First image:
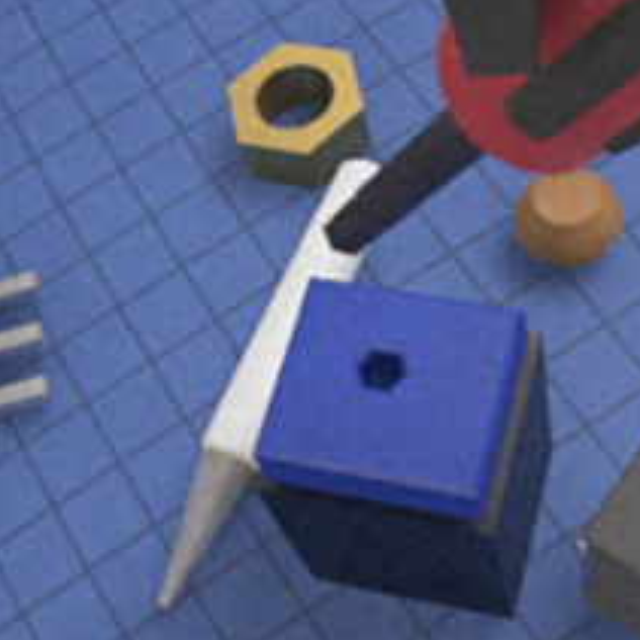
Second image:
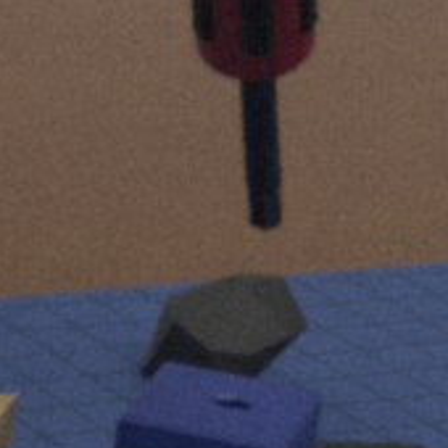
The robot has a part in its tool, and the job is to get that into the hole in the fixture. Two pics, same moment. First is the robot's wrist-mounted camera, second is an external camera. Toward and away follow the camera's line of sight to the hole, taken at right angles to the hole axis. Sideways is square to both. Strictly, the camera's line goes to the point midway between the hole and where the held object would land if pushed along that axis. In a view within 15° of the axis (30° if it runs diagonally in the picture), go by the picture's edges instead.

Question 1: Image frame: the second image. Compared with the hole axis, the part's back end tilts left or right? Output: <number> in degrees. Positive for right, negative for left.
-7

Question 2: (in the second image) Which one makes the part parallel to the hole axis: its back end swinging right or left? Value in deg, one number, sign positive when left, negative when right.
-7

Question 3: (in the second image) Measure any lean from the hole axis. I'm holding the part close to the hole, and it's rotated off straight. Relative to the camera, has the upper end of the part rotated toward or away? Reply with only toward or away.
toward

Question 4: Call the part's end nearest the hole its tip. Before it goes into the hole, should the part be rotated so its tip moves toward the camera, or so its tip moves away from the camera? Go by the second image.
It should be rotated so its tip moves toward the camera.

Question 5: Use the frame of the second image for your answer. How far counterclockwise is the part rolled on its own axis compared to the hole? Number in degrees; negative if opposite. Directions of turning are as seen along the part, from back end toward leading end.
11

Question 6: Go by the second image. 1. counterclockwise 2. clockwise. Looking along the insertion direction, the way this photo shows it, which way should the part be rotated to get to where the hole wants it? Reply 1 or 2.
2

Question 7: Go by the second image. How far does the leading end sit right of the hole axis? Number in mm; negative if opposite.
1.5
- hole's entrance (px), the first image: (380, 368)
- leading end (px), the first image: (343, 234)
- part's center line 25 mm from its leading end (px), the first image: (434, 157)
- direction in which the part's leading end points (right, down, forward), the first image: [-0.55, 0.19, 0.81]
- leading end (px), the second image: (265, 219)
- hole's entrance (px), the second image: (232, 401)
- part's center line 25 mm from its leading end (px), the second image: (260, 121)
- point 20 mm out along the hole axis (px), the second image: (247, 292)
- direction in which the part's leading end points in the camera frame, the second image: [0.06, 0.71, 0.71]
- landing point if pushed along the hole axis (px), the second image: (241, 403)
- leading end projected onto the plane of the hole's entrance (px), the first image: (384, 358)

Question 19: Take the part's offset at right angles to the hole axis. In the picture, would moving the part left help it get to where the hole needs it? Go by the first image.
Yes

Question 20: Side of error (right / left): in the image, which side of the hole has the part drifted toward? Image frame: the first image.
Right
